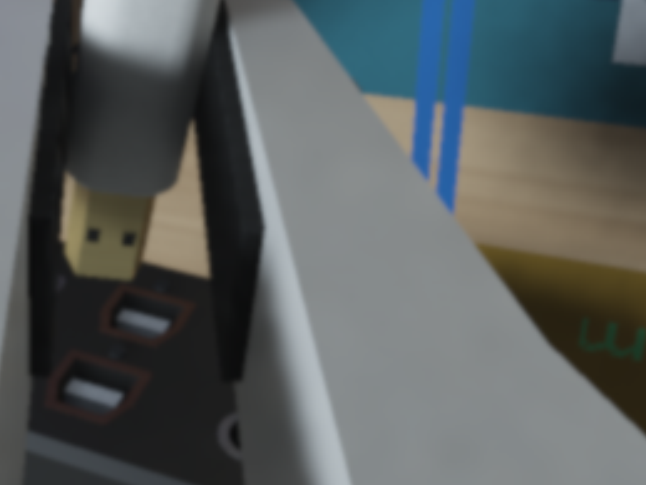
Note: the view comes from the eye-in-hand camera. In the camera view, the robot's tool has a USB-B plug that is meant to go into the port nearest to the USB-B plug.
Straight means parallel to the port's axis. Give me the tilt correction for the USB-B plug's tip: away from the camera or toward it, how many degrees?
Toward the camera, 9°

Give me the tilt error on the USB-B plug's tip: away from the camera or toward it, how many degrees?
Away from the camera, 9°

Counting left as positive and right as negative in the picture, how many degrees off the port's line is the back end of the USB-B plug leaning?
-8°

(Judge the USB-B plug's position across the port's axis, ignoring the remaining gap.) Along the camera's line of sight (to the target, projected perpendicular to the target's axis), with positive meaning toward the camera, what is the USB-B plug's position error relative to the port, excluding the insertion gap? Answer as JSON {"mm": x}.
{"mm": 2}

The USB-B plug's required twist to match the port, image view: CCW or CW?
CW

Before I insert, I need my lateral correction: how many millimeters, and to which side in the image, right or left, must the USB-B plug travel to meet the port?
1 mm, left

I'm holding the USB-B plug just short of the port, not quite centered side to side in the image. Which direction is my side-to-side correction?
Leftward.

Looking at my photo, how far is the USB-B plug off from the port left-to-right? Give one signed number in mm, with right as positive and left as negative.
+1 mm
